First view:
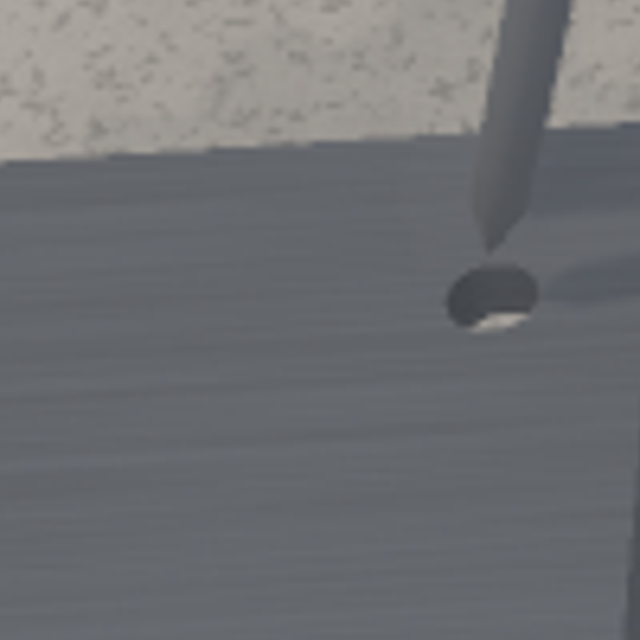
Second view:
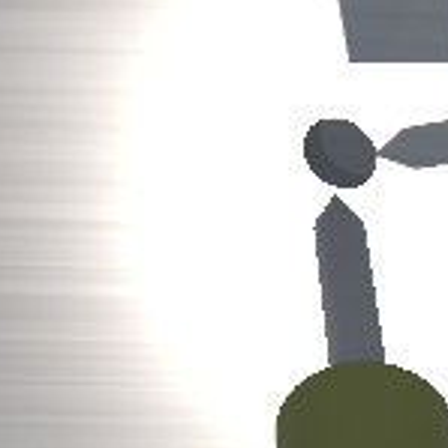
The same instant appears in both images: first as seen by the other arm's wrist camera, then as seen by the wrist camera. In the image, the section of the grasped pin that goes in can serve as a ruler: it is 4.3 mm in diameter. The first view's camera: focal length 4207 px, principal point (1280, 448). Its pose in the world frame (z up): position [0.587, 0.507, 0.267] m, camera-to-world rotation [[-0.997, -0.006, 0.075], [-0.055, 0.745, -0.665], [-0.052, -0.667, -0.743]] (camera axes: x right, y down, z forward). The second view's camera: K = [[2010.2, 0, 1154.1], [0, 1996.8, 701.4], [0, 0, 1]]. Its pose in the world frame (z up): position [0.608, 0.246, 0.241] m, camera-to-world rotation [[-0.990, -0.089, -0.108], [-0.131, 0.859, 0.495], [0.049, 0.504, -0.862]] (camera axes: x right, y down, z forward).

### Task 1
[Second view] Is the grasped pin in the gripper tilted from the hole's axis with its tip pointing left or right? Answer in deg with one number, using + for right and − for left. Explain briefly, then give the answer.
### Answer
Tip at (335, 197)
30 mm back along its center line: (358, 367)
If it were straight, that would be at (215, 311)
The difference has a component of 119.4 px right
At about 13.25 px/mm, that's 119.4 / 13.25 = 9.0 mm
Its rear end leans asin(9.0 / 30) = 17° that way, so its tip points left
Final answer: -17

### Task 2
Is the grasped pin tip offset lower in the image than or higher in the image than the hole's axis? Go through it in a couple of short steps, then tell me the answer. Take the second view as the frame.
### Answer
Tip at (335, 197), hole at (340, 153)
Gap along the axis ≈ 6.9 mm
Pushed straight in, it lands at (358, 176)
Its miss has a component of 23.6 px down in the image
Scale that way ≈ 11.12 px/mm
Offset = 23.6 / 11.12 = 2.1 mm
Final answer: Lower

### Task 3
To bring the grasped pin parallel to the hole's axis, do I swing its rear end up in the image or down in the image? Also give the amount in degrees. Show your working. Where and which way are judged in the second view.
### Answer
Tip at (335, 197)
30 mm back along its center line: (358, 367)
If it were straight, that would be at (215, 311)
The difference has a component of 69.1 px down in the image
At about 12.68 px/mm, that's 69.1 / 12.68 = 5.4 mm
Its rear end leans asin(5.4 / 30) = 10° that way, so its tip points up in the image
Final answer: 10 deg up
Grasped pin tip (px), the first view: (489, 248)
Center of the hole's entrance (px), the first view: (492, 297)
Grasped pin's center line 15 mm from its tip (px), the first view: (514, 123)
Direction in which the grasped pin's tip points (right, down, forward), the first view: [-0.26, 0.52, 0.81]
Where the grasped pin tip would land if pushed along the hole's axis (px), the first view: (507, 317)
